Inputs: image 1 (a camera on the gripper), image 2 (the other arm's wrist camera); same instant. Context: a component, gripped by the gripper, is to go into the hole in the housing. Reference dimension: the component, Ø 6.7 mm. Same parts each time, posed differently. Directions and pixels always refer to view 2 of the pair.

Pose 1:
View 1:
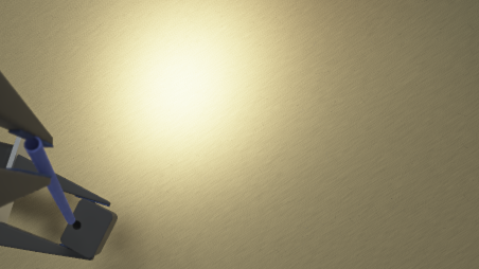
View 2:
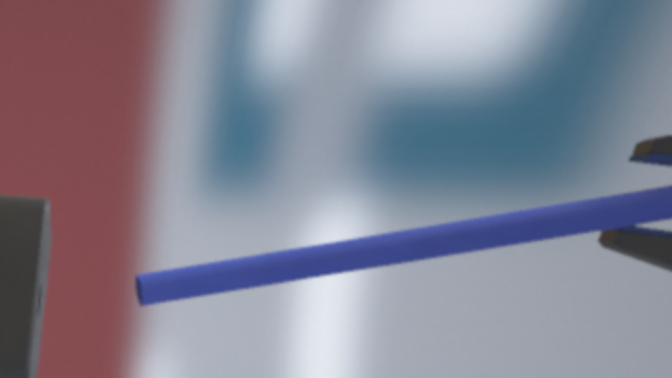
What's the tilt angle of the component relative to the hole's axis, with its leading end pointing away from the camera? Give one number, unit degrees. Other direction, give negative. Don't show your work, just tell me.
-5

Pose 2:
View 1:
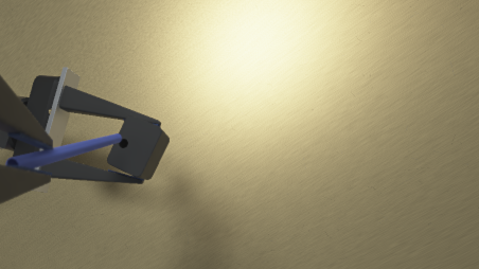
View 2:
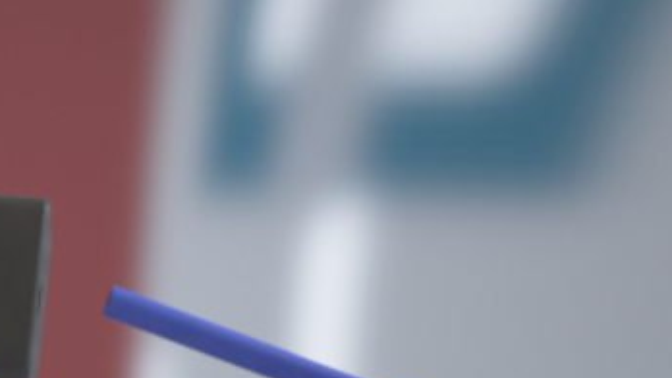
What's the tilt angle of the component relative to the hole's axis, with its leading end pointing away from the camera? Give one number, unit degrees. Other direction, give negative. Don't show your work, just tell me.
-1

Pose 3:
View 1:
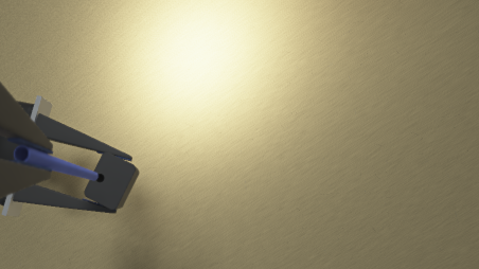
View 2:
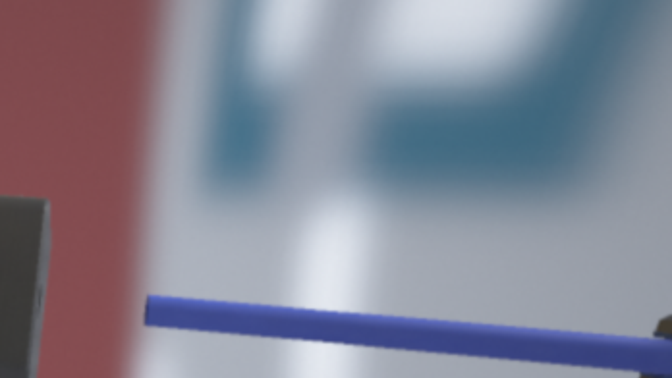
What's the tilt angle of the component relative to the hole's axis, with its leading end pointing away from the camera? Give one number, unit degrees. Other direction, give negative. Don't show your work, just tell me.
0

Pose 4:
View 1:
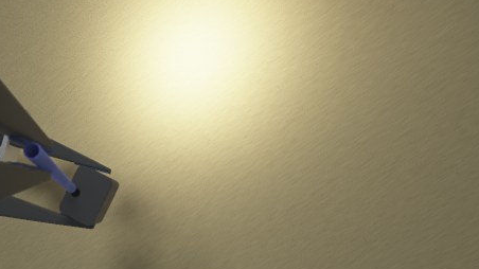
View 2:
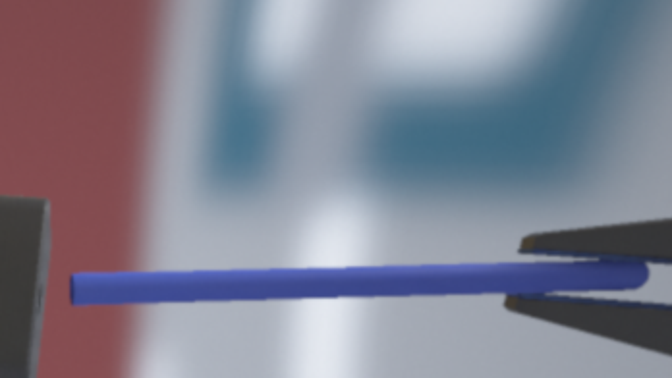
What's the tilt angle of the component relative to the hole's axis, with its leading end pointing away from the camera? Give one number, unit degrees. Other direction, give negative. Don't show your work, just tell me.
-9

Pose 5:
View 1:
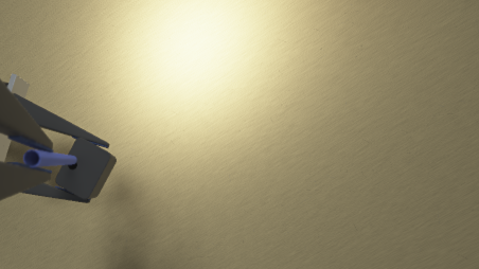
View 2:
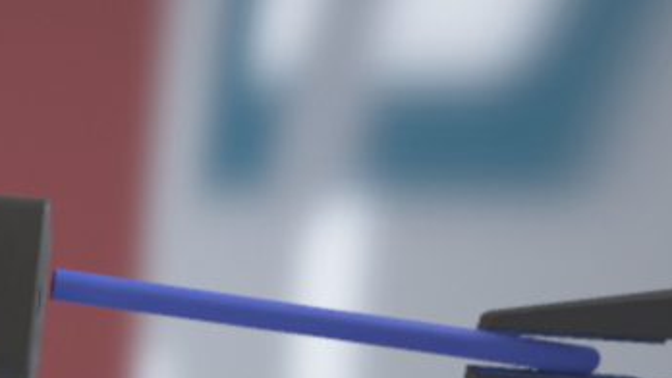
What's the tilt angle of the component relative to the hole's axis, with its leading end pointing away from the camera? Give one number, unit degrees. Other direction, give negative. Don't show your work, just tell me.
-9

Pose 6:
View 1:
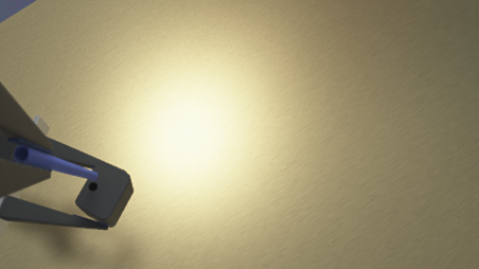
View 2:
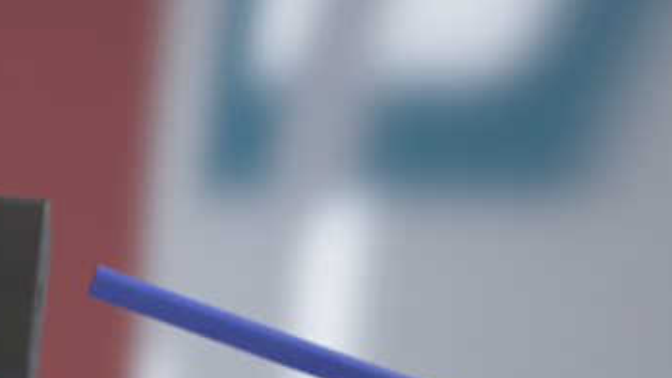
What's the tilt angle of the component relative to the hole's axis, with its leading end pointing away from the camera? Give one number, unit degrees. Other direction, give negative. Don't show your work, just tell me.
-1
